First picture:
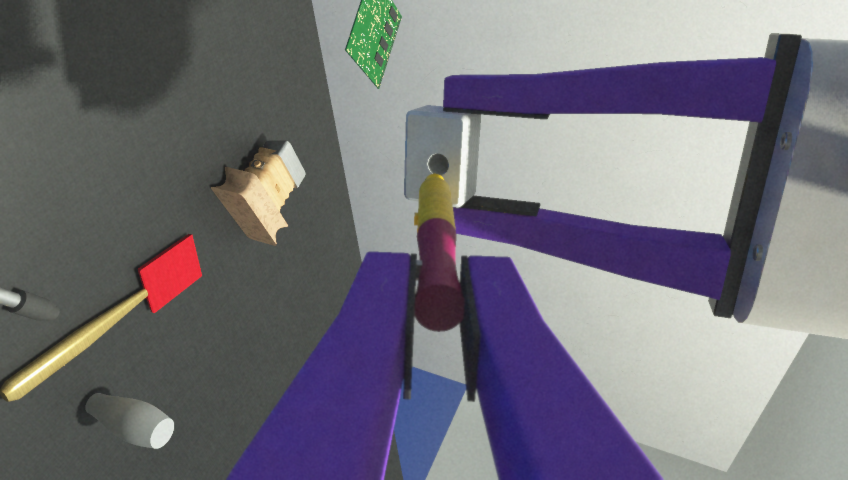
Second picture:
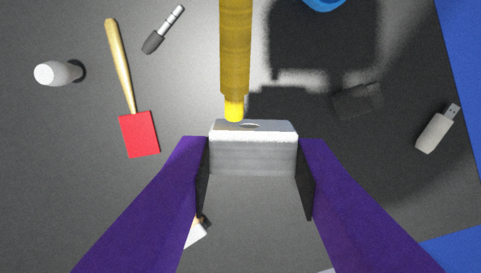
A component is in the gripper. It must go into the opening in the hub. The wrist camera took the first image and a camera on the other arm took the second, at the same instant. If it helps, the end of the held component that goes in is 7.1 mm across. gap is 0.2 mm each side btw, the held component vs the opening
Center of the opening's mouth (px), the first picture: [438, 164]
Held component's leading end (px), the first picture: [434, 183]
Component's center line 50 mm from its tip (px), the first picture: [436, 232]
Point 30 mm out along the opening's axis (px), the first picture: [403, 185]
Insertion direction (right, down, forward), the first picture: [0.37, -0.32, 0.87]
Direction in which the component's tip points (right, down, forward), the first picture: [0.01, -0.35, 0.94]
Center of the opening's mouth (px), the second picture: [249, 125]
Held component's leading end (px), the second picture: [234, 116]
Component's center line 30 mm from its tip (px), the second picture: [235, 37]
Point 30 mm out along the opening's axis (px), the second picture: [251, 42]
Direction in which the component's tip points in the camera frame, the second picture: [-0.02, 0.80, 0.60]
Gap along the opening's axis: 3.3 mm
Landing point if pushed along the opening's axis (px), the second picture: [233, 125]
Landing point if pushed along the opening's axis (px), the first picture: [437, 181]

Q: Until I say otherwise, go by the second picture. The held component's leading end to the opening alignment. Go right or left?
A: Right

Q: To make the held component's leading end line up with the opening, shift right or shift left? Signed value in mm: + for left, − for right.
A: -5.8

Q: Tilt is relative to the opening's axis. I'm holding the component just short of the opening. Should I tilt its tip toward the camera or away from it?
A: Toward the camera.
